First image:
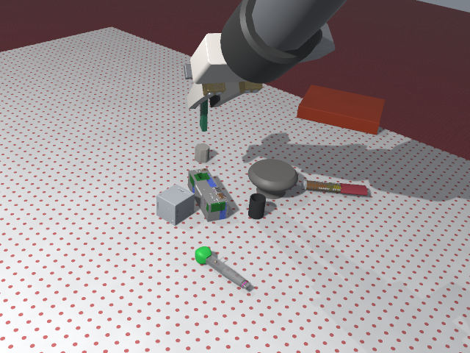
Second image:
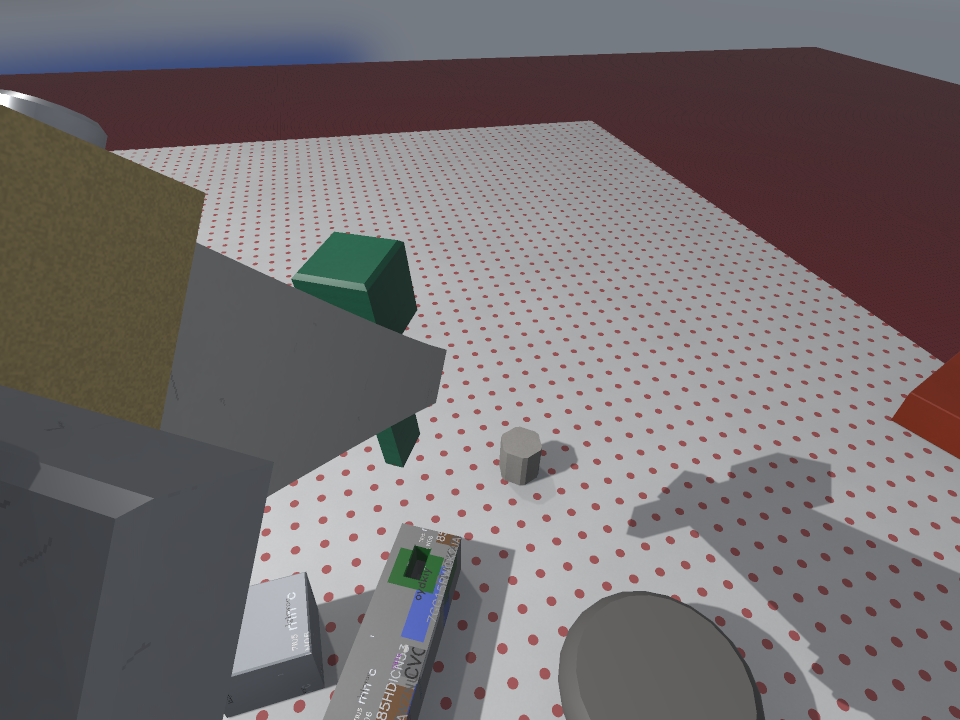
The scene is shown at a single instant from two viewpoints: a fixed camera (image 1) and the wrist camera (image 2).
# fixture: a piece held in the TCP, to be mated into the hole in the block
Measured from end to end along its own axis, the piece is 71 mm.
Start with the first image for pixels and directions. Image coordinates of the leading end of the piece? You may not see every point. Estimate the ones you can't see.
(203, 128)
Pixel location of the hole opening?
(200, 175)
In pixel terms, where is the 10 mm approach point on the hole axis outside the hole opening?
(201, 168)
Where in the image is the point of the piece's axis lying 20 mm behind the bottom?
(203, 114)
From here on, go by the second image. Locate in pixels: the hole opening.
(417, 561)
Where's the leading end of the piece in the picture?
(403, 448)
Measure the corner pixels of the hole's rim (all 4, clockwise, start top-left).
(415, 545), (430, 548), (419, 579), (404, 575)
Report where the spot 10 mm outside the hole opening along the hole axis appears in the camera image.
(416, 547)
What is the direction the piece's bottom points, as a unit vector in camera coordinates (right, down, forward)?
[0.08, 0.71, 0.70]
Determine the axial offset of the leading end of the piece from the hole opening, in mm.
67.7
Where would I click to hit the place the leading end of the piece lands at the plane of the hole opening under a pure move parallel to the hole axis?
(414, 567)
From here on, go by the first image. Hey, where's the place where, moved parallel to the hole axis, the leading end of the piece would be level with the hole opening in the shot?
(201, 176)
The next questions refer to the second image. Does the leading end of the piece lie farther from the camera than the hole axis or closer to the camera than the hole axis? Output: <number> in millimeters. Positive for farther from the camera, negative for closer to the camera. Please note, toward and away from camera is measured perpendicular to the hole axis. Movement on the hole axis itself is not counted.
-2.1
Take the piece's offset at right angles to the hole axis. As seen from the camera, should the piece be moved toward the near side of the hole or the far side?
far
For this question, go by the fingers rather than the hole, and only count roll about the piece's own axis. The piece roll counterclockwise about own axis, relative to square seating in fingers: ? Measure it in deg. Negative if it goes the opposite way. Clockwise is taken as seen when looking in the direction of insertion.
-2
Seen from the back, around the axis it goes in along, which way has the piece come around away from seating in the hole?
Clockwise
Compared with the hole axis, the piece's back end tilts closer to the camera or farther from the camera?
Closer
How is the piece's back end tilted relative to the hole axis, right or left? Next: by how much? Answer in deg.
7 deg left
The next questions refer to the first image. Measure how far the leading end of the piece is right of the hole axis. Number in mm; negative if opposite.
0.3
